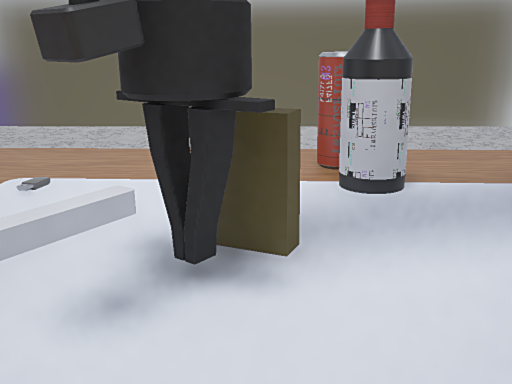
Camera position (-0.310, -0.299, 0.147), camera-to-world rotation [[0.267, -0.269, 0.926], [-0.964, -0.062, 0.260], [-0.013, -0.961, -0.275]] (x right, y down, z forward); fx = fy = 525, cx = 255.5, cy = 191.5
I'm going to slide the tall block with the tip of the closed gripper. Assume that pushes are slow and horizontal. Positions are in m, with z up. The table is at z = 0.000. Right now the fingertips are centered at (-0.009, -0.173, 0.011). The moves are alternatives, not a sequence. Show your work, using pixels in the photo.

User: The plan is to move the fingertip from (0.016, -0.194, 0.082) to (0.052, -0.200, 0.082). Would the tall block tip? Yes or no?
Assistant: Center of mass: (254, 179)
Path: (234, 144) to (257, 135)
The push is 0.082 m up, and the edge of the base is 0.013 m past the center of mass.
Tipping takes table friction over about 0.2, and most tables have more.
Answer: Yes

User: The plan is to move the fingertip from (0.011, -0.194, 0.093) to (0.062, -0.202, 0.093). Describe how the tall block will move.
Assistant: Center of mass: (254, 179)
Path: (231, 129) to (264, 118)
The push is 0.093 m up, and the edge of the base is 0.013 m past the center of mass.
Tipping takes table friction over about 0.1, and most tables have more.
Answer: It starts to tip over.
